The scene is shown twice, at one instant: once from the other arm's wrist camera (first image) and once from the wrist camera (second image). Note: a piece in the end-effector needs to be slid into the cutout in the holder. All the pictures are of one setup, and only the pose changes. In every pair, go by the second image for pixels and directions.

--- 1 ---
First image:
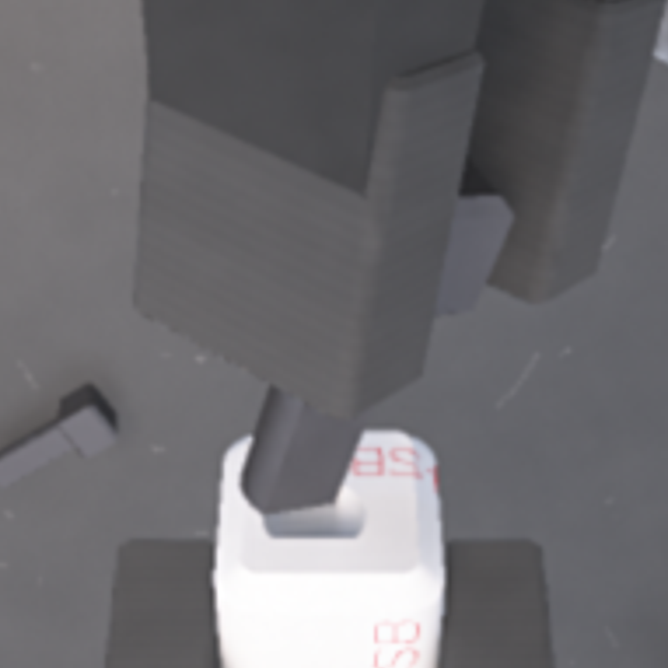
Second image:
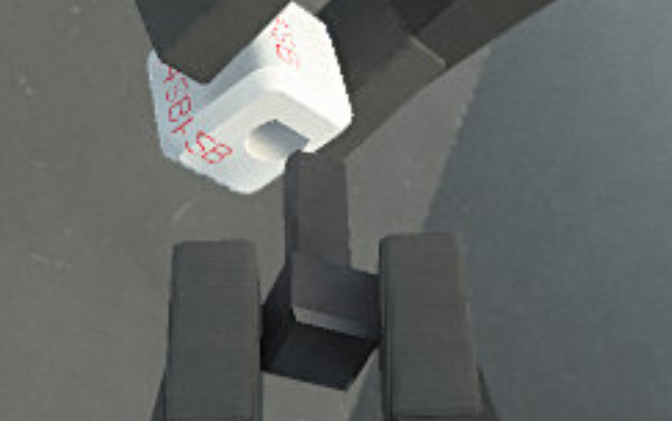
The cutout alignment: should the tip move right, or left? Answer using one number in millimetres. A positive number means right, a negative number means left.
-3.8

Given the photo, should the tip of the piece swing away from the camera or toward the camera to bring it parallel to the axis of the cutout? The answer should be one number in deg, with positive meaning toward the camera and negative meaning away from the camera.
14

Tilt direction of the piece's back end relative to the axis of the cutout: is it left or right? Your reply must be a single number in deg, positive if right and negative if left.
-9

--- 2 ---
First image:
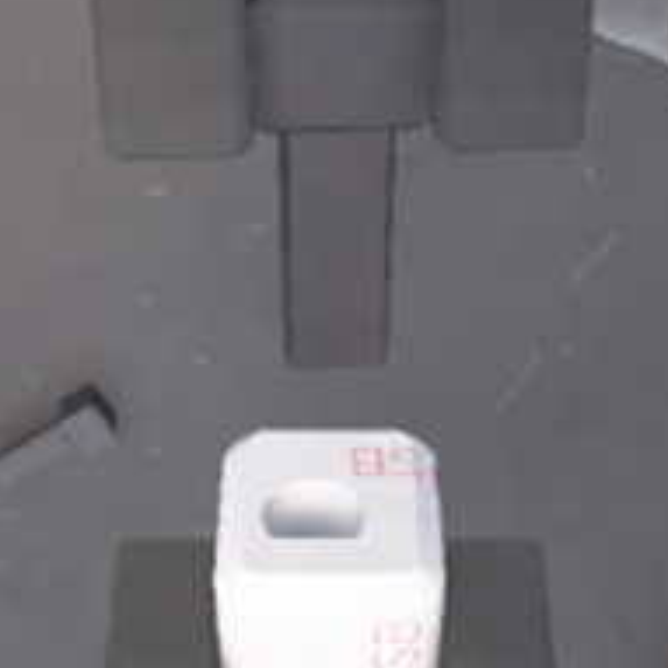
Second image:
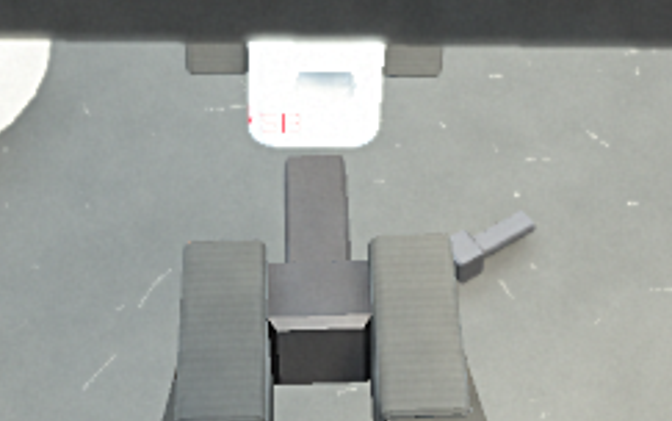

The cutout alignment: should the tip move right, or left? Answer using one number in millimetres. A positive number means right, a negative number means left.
1.8

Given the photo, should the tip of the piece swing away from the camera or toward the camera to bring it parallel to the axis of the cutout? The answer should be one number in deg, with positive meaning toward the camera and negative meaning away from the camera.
0

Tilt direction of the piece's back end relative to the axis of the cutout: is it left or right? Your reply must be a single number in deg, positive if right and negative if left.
0

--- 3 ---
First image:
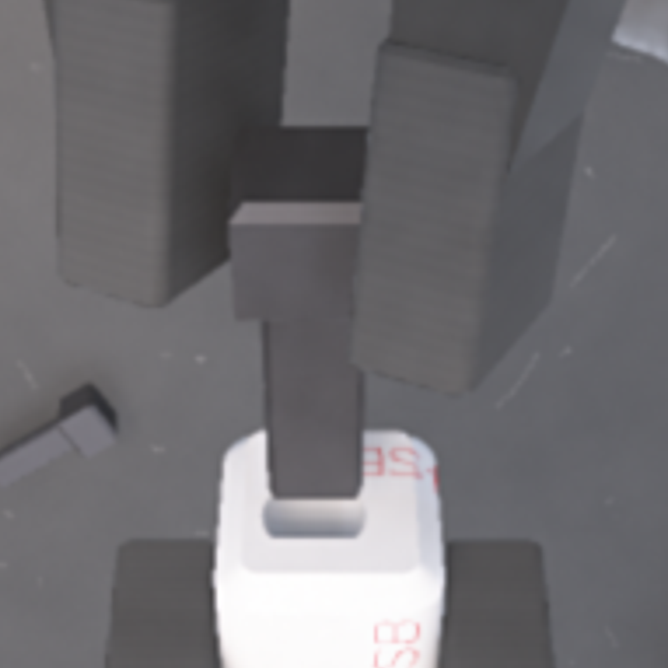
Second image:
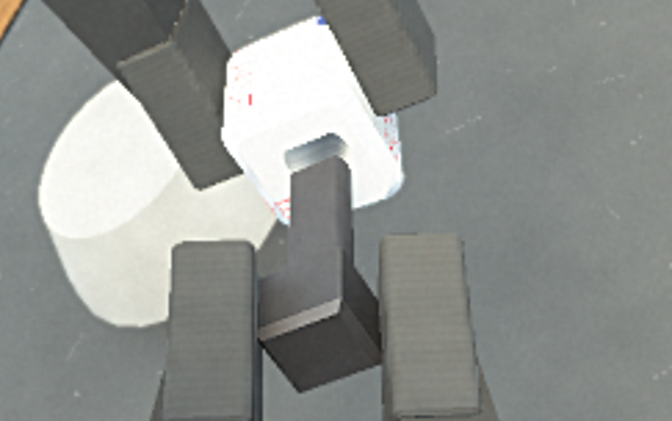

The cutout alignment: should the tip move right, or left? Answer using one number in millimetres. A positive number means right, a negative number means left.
-0.5

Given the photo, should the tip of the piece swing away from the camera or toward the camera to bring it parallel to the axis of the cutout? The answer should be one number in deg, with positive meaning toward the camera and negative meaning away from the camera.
3

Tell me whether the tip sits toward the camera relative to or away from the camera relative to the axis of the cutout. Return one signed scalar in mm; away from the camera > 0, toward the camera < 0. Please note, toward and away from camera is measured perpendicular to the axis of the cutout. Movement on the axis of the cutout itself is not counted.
1.3

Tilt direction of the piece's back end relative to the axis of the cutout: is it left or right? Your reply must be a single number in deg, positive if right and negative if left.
-1

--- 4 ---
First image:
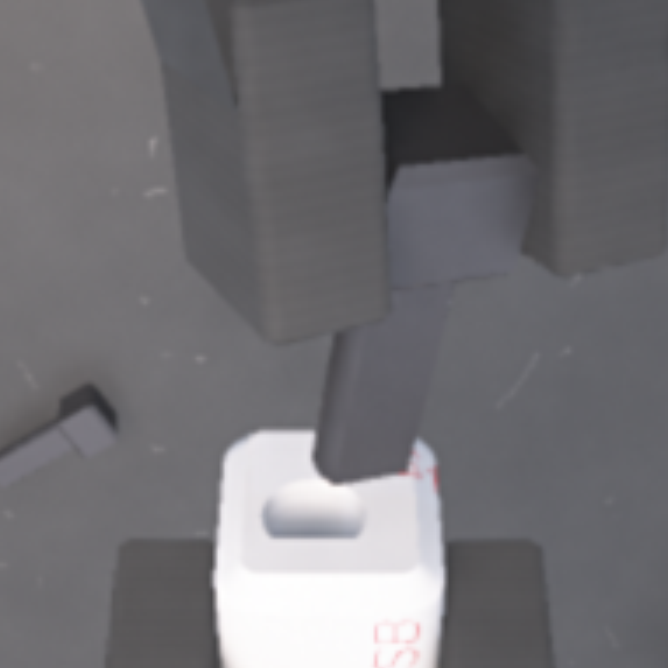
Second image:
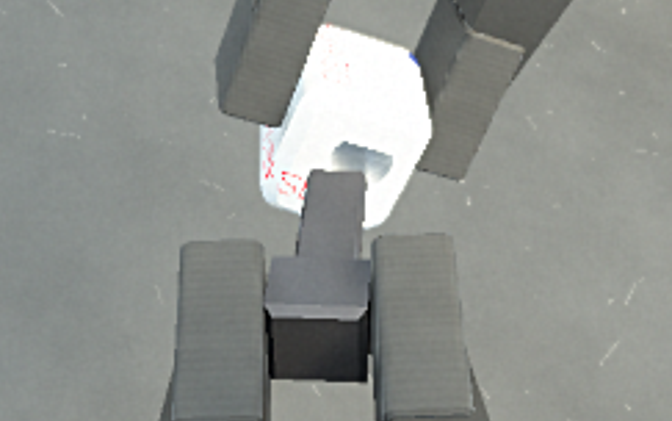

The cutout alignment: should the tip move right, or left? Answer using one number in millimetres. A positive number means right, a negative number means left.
3.5

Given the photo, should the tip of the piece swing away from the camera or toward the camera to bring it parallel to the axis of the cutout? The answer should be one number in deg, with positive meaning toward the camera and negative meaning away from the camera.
5

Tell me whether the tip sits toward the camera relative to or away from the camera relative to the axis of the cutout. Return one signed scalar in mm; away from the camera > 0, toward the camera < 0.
-1.7

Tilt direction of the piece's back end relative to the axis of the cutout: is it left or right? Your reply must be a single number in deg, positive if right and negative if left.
-7

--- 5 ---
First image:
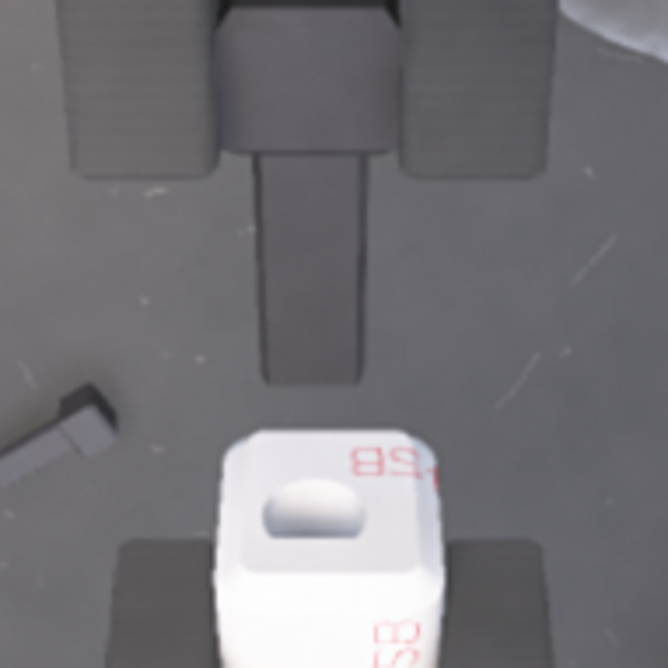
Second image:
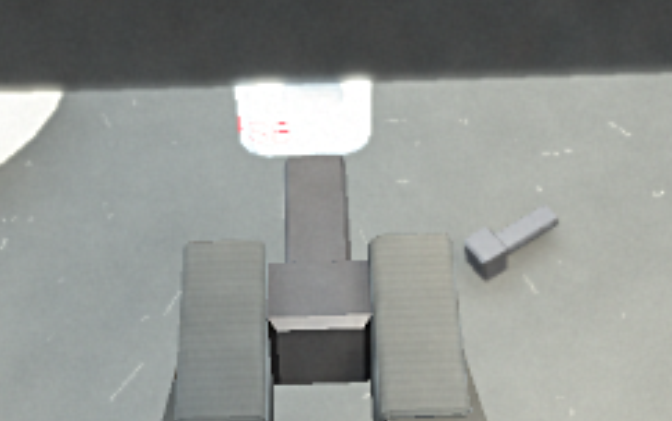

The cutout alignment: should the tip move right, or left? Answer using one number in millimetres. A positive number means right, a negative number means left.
0.0

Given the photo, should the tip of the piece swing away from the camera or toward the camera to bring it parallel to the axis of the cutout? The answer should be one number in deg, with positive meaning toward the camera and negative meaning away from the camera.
0

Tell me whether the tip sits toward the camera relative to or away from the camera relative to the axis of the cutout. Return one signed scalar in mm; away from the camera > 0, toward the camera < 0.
0.0

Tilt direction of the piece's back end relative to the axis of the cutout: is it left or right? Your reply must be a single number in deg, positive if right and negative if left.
0

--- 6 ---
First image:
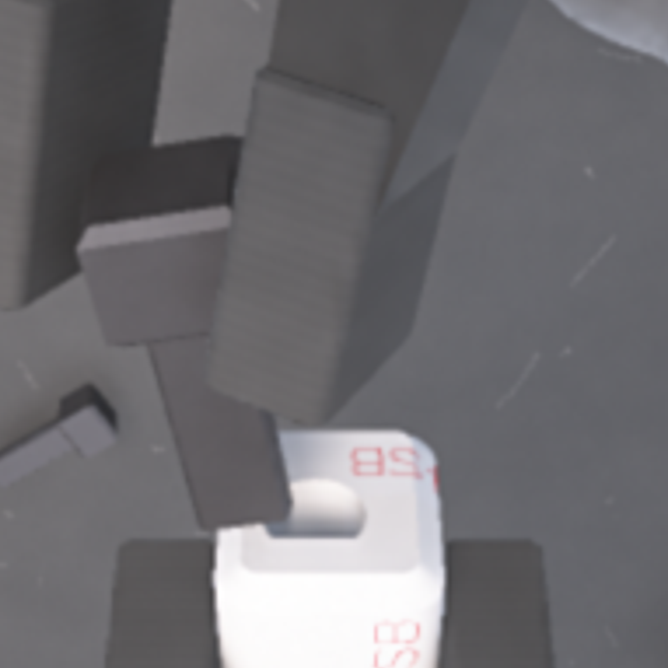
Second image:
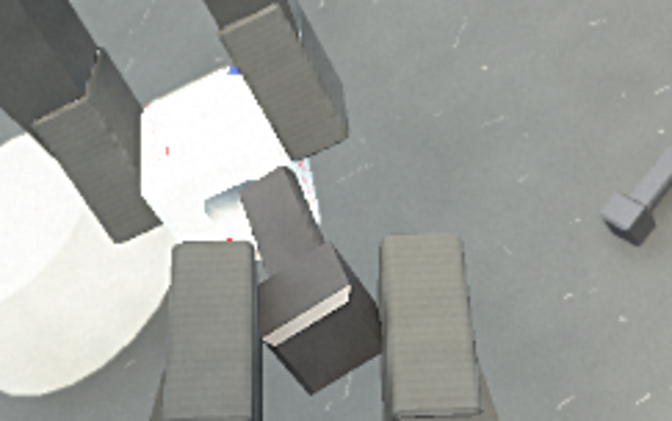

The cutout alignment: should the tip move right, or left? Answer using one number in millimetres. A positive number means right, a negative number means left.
-4.6

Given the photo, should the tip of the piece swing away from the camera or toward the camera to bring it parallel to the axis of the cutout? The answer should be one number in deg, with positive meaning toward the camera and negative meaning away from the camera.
3

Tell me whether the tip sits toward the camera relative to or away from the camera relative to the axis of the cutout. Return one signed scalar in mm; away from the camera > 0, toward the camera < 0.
-3.9

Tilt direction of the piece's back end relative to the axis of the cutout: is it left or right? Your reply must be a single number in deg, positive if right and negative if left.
8
